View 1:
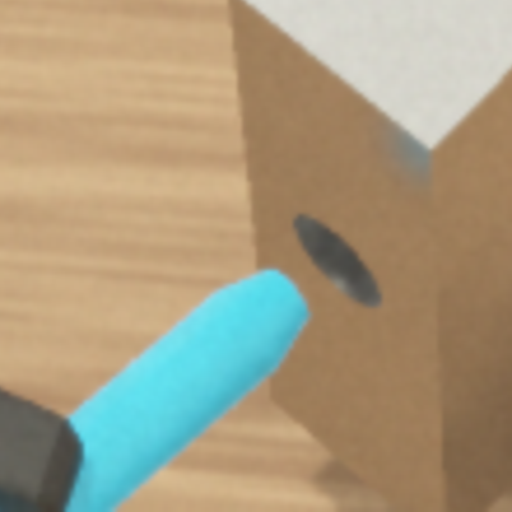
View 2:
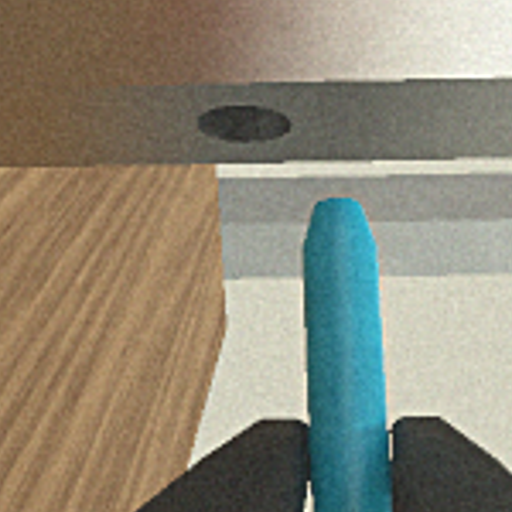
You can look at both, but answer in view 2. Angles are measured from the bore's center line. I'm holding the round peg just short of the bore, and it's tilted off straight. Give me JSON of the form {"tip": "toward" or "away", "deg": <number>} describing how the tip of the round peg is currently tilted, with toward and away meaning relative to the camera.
{"tip": "away", "deg": 4}

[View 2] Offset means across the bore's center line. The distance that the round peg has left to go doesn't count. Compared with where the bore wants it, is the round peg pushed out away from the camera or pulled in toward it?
Pushed out

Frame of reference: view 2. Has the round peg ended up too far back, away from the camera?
Yes

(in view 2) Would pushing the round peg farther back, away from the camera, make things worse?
Yes

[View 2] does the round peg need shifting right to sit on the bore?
no

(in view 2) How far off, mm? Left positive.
-10.4 mm

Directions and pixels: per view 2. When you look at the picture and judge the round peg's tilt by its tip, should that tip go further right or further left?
The tip should go further right.

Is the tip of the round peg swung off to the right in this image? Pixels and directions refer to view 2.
No.
